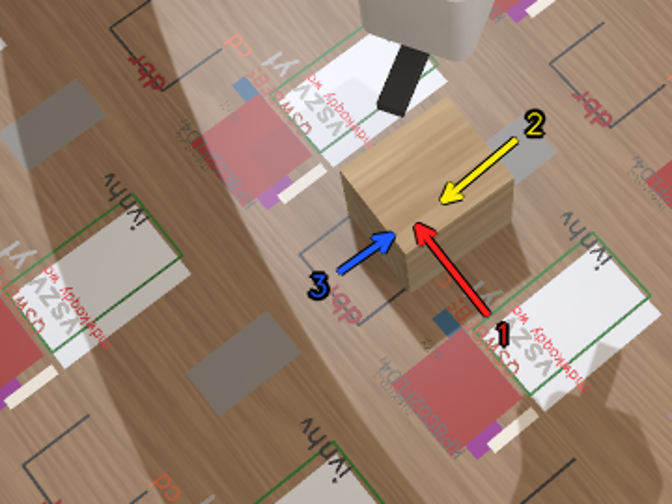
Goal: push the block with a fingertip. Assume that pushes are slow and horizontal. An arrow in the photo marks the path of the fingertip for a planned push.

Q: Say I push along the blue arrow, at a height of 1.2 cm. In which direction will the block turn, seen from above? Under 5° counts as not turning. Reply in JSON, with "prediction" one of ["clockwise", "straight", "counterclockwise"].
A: {"prediction": "straight"}
